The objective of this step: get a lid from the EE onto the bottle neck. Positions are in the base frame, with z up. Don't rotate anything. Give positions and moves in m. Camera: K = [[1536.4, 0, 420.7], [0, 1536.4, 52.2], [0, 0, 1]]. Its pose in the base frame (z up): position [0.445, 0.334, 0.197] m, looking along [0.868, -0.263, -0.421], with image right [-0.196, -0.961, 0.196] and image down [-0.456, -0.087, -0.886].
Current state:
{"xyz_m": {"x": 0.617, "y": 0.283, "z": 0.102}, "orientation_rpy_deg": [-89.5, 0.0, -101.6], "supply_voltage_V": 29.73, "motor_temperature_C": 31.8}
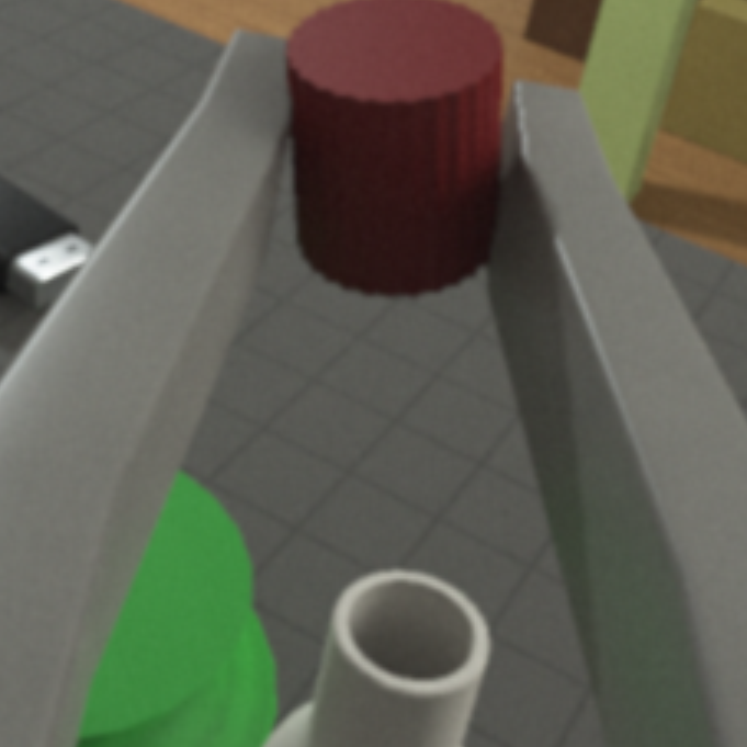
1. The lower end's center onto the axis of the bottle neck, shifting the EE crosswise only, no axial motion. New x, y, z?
{"x": 0.586, "y": 0.280, "z": 0.102}
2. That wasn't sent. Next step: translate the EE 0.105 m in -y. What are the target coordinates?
{"x": 0.617, "y": 0.178, "z": 0.102}
